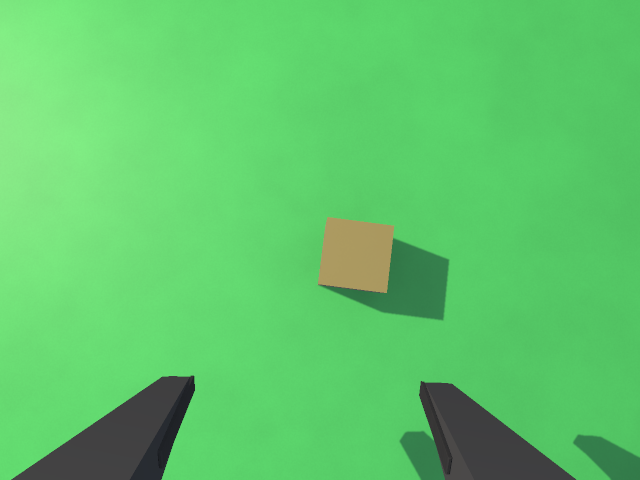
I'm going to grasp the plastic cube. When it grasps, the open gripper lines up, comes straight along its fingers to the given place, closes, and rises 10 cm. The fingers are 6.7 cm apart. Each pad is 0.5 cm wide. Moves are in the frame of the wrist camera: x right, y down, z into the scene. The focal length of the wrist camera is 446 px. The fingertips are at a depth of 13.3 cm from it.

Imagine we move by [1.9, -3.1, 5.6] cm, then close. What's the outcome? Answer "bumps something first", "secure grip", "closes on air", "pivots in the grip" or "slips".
secure grip

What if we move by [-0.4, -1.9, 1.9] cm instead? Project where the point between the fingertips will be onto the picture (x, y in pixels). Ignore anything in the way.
[297, 312]

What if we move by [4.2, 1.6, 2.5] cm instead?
[428, 407]

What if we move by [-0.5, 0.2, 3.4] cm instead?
[296, 360]

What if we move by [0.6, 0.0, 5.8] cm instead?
[326, 341]

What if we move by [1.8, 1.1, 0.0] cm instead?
[366, 422]

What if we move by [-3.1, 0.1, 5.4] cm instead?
[236, 345]

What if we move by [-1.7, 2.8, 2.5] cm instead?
[261, 442]
